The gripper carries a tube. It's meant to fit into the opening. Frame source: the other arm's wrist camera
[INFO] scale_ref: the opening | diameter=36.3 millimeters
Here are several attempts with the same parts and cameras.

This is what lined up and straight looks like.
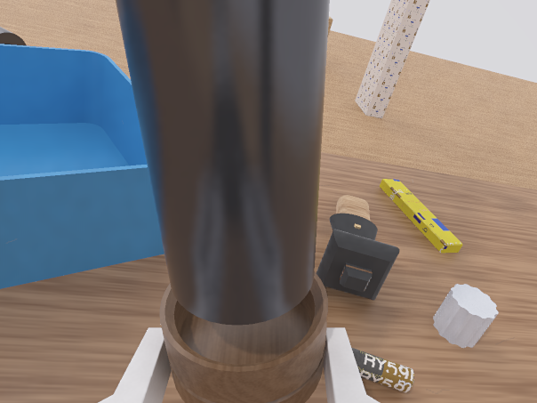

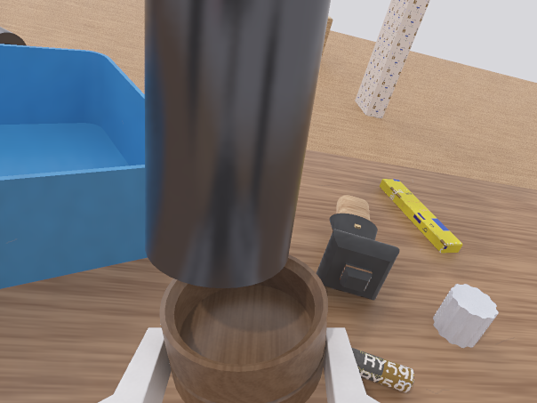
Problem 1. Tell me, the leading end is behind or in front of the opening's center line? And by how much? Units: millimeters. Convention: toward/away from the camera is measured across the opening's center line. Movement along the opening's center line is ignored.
Behind, 5.1 mm

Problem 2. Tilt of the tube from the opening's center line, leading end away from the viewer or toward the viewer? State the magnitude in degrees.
Toward, 7 degrees
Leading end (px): (218, 245)
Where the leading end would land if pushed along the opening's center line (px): (222, 287)

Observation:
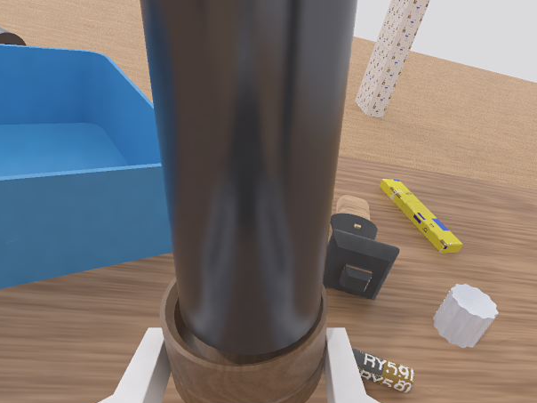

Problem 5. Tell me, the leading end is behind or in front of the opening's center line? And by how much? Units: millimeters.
In front, 1.9 mm
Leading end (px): (250, 297)
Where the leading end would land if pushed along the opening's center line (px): (251, 304)

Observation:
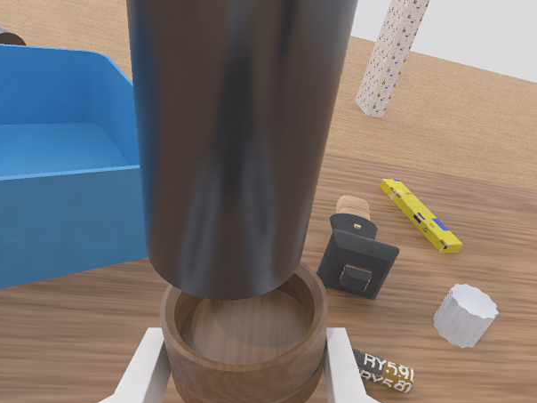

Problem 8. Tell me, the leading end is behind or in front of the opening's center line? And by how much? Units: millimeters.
In front, 1.7 mm

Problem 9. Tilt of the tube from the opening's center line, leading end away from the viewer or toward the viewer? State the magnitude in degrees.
Away, 5 degrees
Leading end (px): (226, 239)
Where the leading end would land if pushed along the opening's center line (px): (231, 306)

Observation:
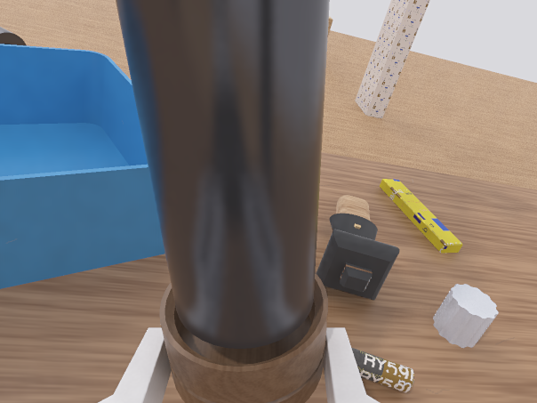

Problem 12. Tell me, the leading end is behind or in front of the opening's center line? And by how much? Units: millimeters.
0.0 mm

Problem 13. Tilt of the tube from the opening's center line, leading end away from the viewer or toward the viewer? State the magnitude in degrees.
0 degrees
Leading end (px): (245, 292)
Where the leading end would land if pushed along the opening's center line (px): (245, 299)

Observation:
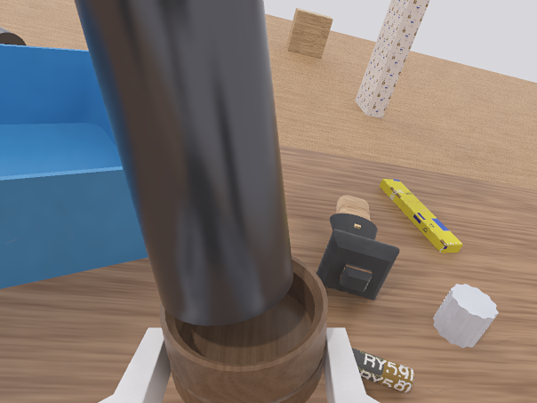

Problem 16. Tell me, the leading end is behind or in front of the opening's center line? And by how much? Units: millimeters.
Behind, 5.1 mm

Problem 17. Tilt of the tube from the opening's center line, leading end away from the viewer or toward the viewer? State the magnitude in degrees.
Toward, 8 degrees
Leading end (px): (227, 279)
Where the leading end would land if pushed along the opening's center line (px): (227, 287)

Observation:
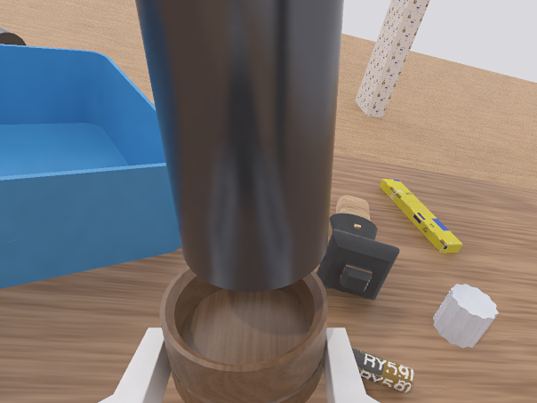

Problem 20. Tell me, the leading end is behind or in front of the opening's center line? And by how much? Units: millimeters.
Behind, 3.0 mm

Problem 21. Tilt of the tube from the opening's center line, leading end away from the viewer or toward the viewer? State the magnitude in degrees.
Away, 1 degree
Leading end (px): (255, 238)
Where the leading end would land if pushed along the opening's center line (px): (257, 290)

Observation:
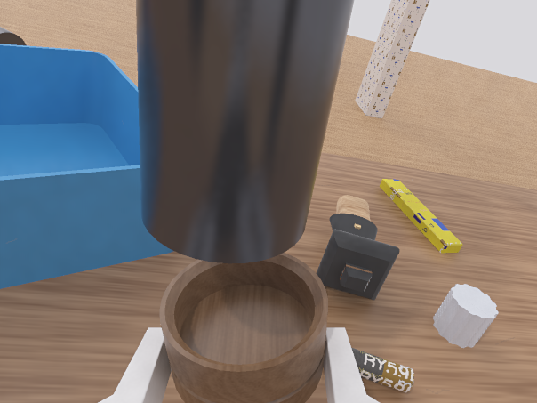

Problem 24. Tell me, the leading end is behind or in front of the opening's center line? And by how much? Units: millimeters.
In front, 2.1 mm

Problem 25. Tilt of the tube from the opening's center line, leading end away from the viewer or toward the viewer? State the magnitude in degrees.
Toward, 1 degree
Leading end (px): (225, 211)
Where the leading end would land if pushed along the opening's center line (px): (233, 307)
